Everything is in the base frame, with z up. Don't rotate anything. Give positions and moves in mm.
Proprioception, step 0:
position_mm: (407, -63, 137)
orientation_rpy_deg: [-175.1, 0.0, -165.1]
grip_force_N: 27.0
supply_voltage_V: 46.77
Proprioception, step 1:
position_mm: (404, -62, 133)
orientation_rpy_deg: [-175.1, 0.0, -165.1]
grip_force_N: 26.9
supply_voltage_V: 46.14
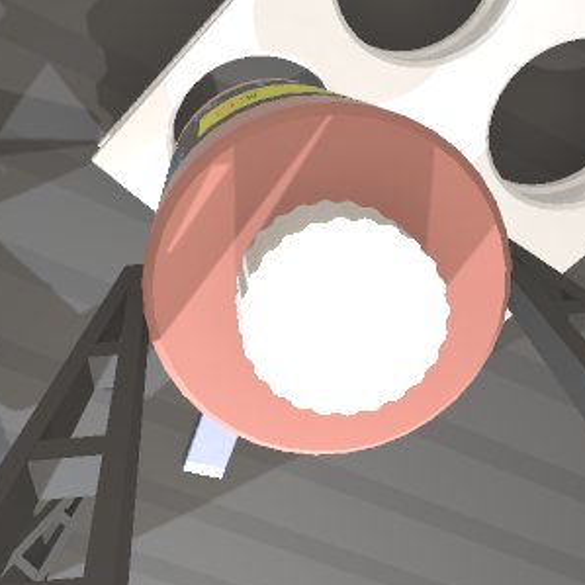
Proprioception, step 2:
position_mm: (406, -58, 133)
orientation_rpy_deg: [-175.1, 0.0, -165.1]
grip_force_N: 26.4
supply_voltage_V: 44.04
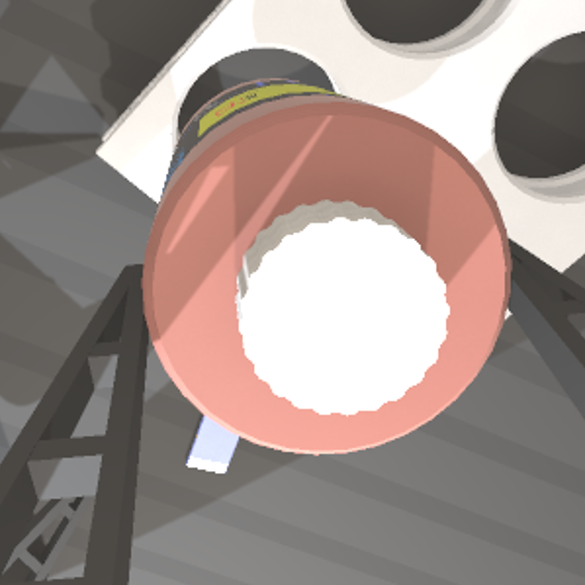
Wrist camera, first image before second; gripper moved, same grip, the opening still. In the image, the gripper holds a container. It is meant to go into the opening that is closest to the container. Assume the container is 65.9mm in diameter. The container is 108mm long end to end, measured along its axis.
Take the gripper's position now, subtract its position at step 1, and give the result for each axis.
(2, 4, 0)

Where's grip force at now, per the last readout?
26.4 N
